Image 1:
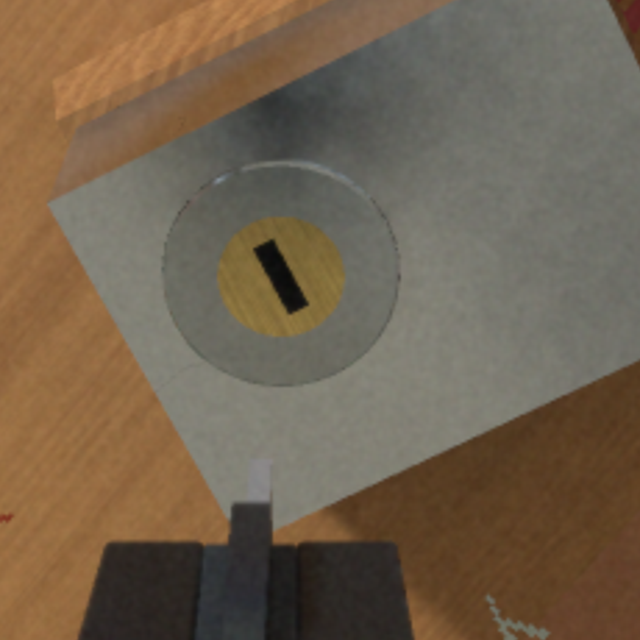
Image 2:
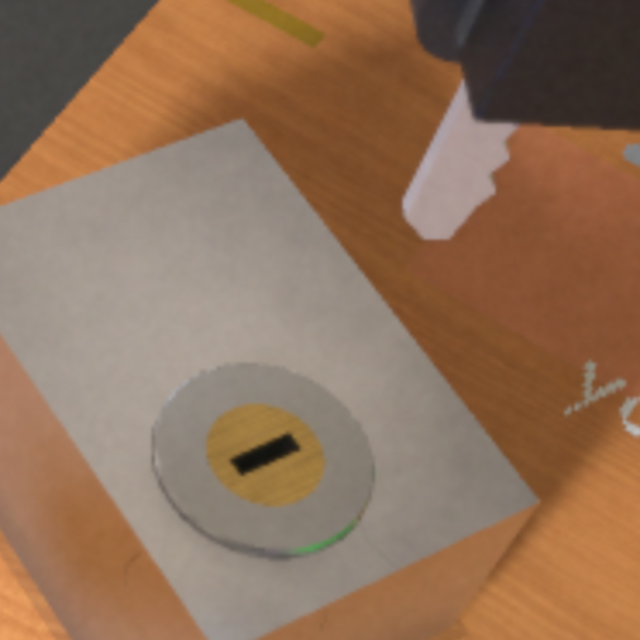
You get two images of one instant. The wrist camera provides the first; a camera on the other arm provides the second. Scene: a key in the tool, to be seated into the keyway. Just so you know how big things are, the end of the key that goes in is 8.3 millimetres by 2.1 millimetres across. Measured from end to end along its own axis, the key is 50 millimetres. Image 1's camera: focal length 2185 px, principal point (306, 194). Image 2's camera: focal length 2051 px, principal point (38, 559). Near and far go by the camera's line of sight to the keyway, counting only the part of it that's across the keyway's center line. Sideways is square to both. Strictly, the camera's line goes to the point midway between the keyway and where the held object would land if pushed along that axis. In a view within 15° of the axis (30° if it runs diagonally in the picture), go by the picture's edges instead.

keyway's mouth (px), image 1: (281, 276)
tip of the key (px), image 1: (262, 486)
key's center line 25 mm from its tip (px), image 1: (254, 614)
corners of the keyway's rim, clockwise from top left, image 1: (252, 248), (273, 238), (309, 305), (288, 315)
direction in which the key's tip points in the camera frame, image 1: [0.01, -0.30, 0.95]
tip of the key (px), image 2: (433, 231)
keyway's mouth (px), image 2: (265, 454)
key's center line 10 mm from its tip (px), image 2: (468, 165)
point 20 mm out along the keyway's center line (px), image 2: (311, 356)
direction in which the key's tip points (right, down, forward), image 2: [-0.17, 0.49, 0.86]
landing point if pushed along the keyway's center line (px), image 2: (314, 464)
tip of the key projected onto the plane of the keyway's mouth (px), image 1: (270, 325)
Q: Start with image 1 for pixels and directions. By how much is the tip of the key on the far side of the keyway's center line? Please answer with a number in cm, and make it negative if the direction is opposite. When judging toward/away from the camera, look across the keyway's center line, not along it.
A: 0.58
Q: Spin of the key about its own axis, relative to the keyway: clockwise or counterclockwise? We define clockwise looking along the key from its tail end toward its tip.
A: clockwise
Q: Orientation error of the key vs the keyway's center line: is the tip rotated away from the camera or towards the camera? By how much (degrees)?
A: 0°
